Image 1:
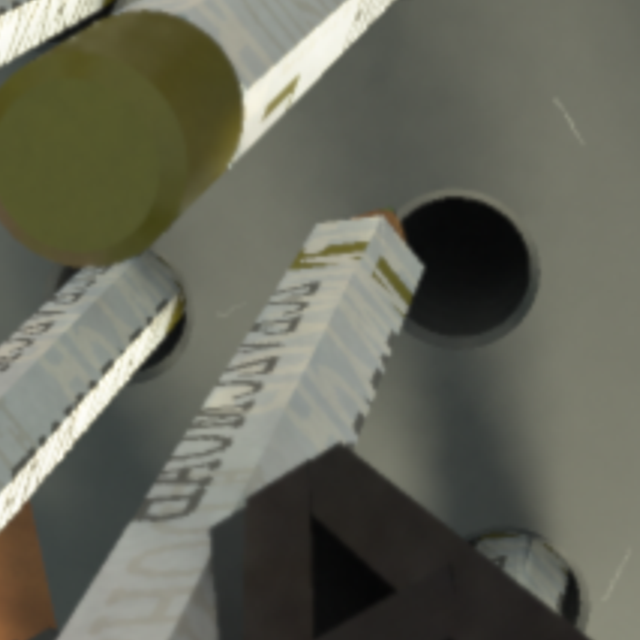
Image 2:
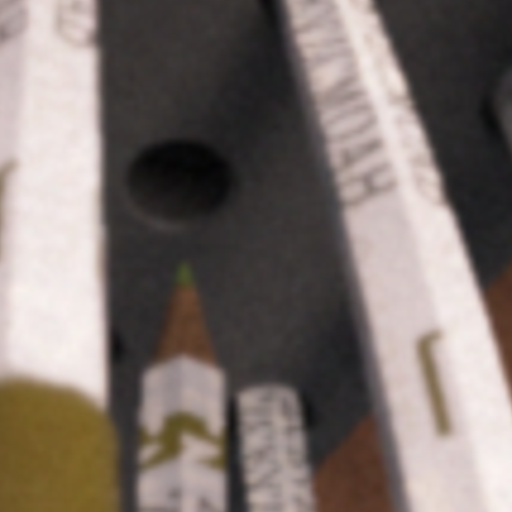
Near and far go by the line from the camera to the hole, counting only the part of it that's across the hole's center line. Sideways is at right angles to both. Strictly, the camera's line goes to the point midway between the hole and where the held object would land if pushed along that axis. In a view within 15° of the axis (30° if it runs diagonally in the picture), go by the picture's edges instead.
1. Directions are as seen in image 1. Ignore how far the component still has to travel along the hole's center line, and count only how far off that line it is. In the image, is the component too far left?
Yes
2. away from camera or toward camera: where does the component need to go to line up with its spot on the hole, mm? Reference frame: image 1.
away from camera, 3.4 mm
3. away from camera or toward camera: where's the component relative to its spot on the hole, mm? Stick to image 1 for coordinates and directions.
toward camera, 3.4 mm
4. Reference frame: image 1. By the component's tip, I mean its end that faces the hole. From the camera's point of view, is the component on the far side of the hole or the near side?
The near side
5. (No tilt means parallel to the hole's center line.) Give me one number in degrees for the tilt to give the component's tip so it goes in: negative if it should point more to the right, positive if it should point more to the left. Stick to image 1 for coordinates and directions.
-1.7°
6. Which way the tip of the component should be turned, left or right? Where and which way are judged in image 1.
It should be turned to the right.
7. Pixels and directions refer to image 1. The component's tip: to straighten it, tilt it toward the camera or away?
Toward, by 2.9°.
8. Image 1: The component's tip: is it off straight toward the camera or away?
Away, by 2.9°.
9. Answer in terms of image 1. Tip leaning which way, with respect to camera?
Away from the camera.
